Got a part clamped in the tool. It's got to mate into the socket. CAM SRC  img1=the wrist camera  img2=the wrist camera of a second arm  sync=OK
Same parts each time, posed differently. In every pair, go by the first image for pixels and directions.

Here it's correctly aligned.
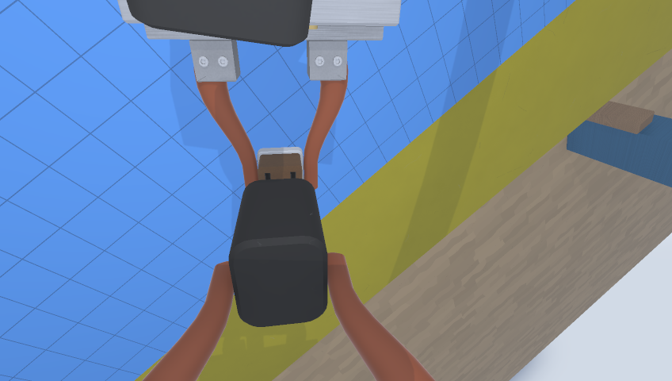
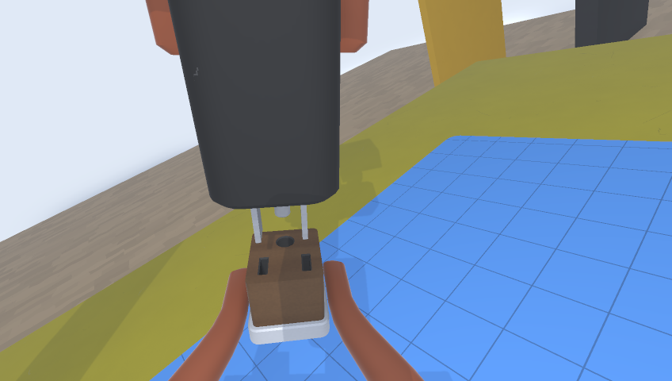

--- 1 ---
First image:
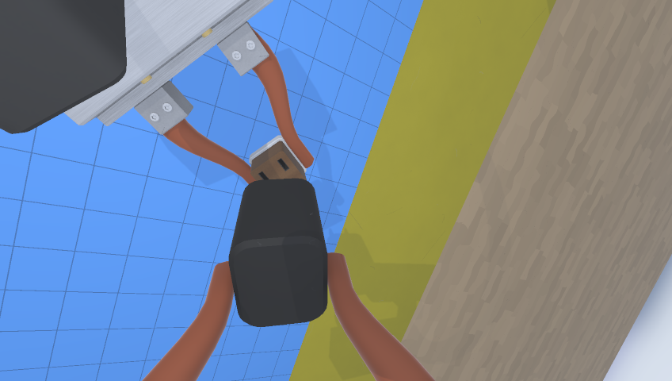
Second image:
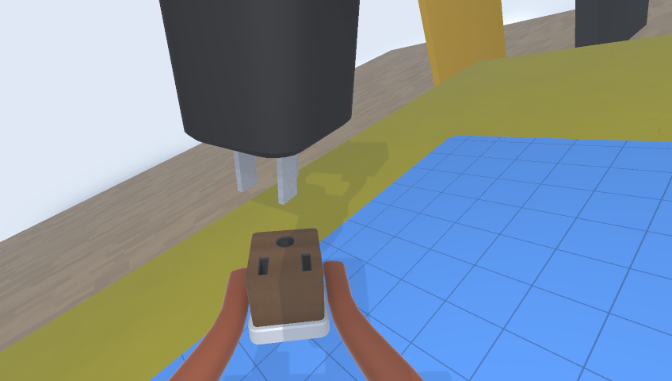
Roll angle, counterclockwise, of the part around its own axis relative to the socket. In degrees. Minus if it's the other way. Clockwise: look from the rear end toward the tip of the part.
-33
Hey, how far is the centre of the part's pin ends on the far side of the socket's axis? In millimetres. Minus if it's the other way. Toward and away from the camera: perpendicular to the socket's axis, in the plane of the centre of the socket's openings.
-0.1
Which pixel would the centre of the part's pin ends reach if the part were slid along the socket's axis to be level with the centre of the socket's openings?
[279, 177]
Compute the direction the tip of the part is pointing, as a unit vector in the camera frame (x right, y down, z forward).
[-0.14, -0.47, 0.87]

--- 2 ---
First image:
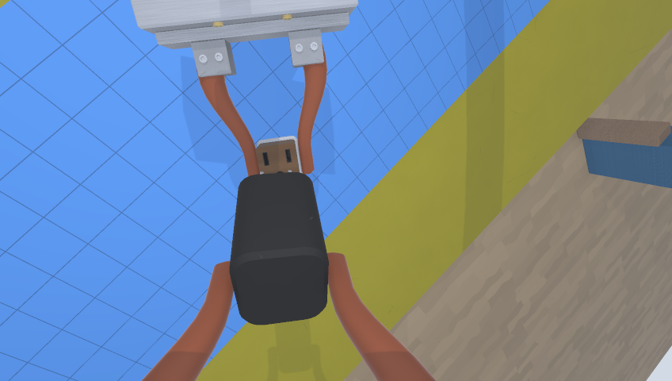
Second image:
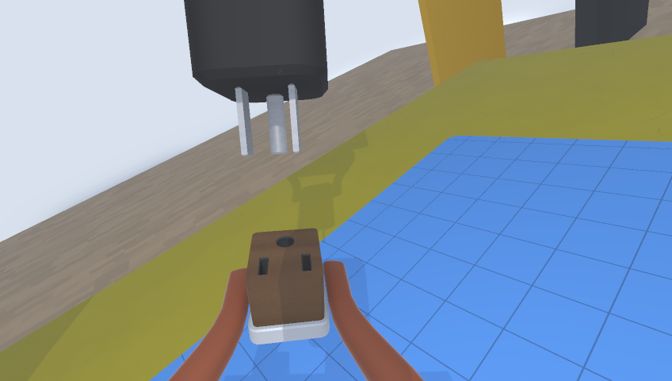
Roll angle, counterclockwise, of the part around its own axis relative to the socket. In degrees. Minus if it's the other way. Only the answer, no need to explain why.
-6
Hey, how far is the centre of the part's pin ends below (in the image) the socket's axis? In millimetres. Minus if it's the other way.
2.9
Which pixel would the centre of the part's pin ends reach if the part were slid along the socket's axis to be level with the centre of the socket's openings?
[279, 171]
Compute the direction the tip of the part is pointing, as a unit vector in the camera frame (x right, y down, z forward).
[-0.17, -0.60, 0.78]

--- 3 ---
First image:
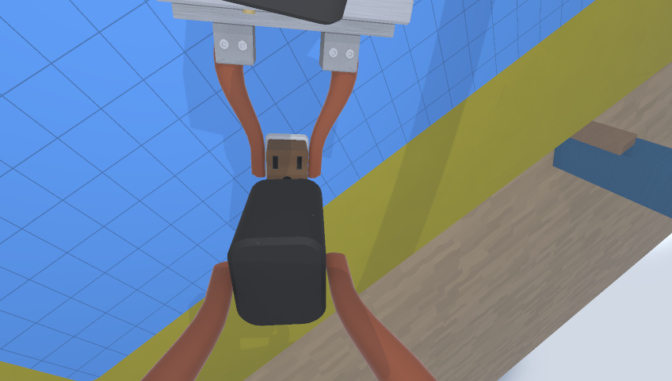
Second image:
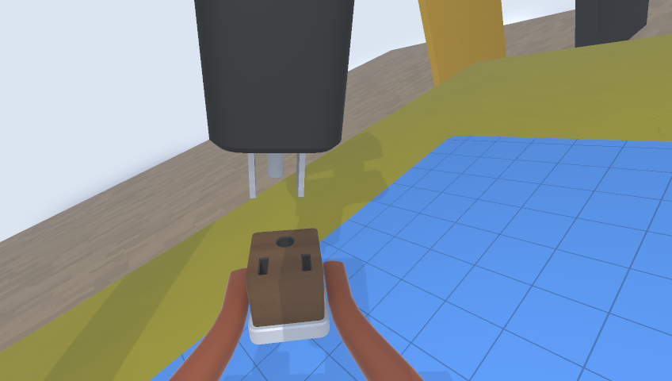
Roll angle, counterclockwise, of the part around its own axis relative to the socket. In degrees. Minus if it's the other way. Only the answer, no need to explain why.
4
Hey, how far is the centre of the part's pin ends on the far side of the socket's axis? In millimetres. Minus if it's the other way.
4.5
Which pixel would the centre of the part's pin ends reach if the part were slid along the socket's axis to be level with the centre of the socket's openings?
[289, 179]
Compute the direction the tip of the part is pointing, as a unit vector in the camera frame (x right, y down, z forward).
[-0.06, -0.47, 0.88]

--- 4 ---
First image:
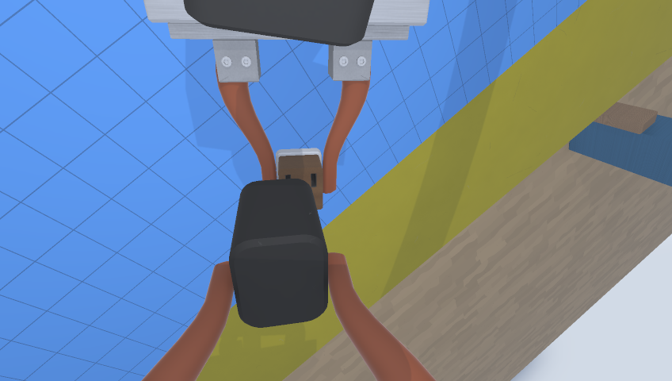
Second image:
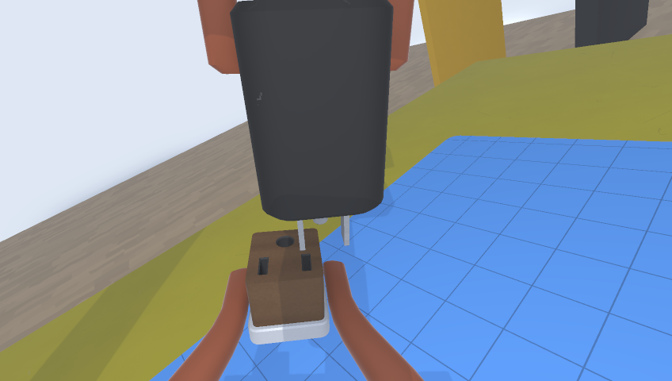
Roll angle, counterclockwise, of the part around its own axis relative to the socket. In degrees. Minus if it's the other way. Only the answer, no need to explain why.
0
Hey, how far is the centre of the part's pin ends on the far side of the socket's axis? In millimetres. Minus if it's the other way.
0.9
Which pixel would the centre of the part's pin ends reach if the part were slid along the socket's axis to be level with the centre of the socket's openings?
[278, 192]
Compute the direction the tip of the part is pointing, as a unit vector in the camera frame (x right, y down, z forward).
[-0.17, -0.46, 0.87]

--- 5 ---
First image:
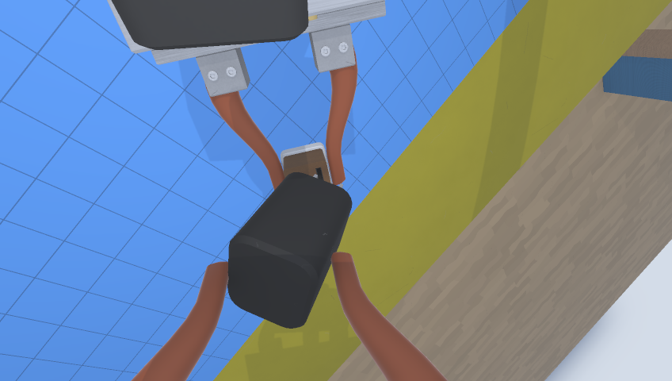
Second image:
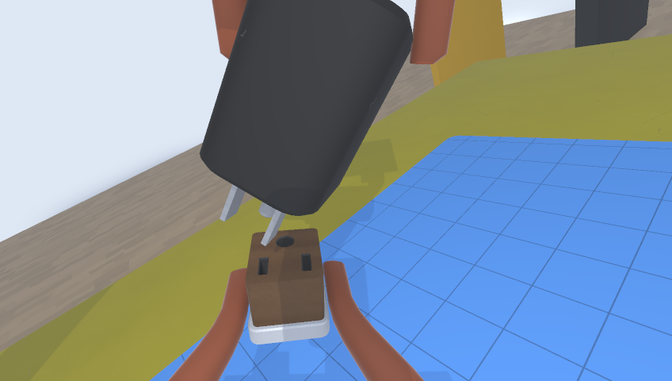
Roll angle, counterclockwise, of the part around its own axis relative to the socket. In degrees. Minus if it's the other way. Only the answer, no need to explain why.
-24
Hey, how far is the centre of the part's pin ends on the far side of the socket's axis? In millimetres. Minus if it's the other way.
-1.4
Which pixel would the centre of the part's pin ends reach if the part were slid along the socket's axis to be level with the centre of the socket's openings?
[322, 180]
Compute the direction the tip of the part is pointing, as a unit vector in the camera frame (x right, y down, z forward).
[0.30, -0.52, 0.80]
